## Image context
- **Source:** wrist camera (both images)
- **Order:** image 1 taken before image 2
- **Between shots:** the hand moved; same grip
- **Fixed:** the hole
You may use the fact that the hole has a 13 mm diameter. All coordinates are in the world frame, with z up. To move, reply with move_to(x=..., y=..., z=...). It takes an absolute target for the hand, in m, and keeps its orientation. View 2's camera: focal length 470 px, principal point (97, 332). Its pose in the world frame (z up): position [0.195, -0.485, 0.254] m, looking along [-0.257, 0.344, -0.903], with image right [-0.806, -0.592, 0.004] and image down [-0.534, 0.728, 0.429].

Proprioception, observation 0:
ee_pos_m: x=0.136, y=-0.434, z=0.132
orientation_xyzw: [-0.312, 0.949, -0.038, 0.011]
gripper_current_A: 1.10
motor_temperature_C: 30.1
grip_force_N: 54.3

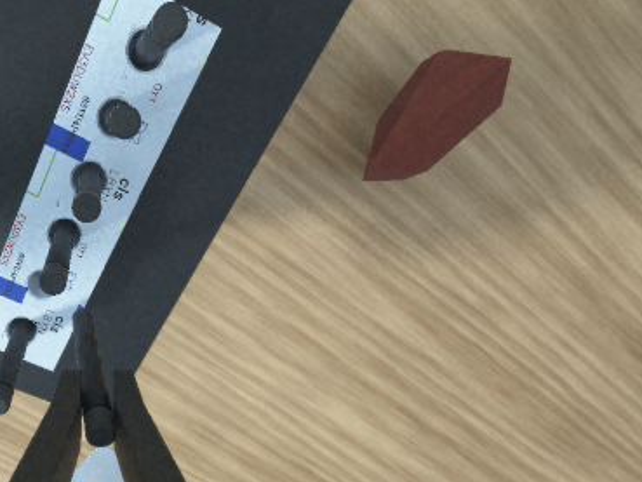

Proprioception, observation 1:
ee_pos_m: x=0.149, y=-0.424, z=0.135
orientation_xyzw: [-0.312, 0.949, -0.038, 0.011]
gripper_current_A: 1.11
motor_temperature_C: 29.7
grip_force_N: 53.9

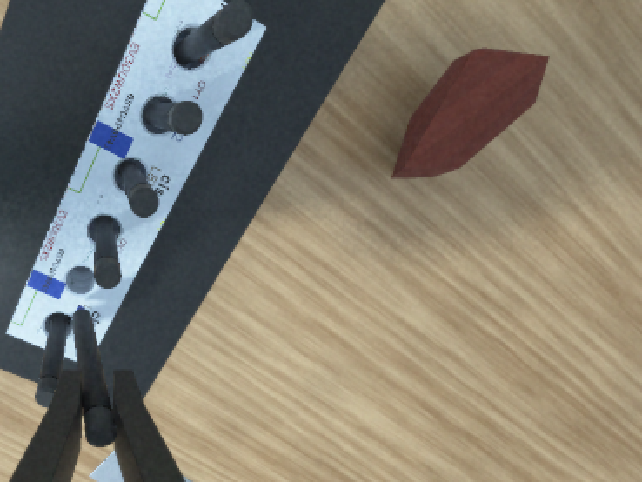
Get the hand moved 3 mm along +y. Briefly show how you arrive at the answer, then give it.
Now at x=0.149, y=-0.424, z=0.135
Move by x=0.000, y=0.003, z=0.000
x: 0.149 + 0.000 = 0.149
y: -0.424 + 0.003 = -0.421
z: 0.135 + 0.000 = 0.135
Answer: move_to(x=0.149, y=-0.421, z=0.135)
